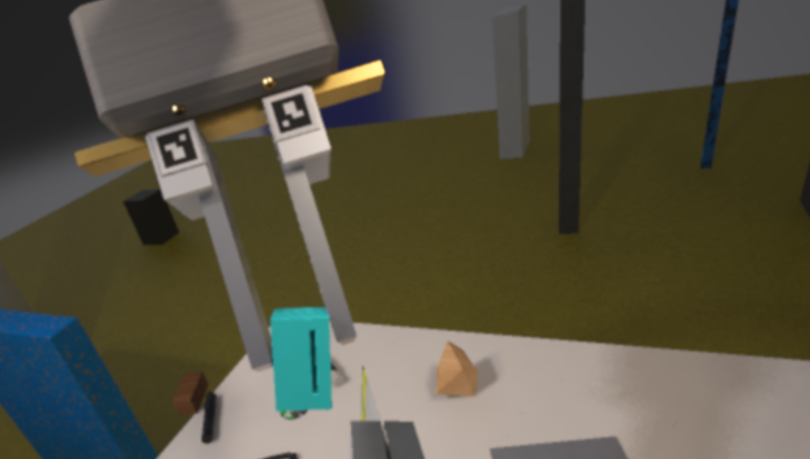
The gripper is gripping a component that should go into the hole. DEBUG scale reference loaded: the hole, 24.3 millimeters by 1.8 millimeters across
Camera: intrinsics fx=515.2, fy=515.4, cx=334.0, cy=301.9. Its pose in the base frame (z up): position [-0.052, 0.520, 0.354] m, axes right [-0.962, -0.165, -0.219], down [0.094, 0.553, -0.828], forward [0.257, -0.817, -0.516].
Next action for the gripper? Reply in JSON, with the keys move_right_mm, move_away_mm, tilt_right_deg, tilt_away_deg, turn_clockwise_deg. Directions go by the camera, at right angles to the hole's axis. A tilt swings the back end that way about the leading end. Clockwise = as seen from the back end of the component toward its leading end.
{"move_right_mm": -16.1, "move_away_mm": -9.7, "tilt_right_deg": -2, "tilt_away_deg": 1, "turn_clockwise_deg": -2}

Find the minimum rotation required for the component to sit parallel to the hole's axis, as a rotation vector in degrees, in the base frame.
[-1, 0, -2]

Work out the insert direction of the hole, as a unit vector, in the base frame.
[0.25, -0.92, -0.30]

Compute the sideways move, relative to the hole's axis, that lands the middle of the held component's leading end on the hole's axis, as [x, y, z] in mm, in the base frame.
[14.7, 0.2, 11.7]

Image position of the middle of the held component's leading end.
(362, 397)

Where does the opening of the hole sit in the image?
(313, 362)

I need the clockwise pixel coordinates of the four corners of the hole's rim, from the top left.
(309, 330), (315, 330), (317, 393), (312, 394)

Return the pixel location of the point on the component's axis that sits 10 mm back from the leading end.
(365, 410)

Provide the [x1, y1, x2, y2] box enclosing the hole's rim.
[309, 330, 317, 394]

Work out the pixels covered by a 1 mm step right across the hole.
2.8

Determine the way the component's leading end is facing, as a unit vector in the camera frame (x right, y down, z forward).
[-0.06, -0.22, 0.97]

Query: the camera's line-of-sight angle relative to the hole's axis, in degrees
20

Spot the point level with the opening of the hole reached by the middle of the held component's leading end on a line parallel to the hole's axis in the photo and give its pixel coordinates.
(359, 384)

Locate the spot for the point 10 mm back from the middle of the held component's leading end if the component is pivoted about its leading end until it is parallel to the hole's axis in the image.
(364, 410)
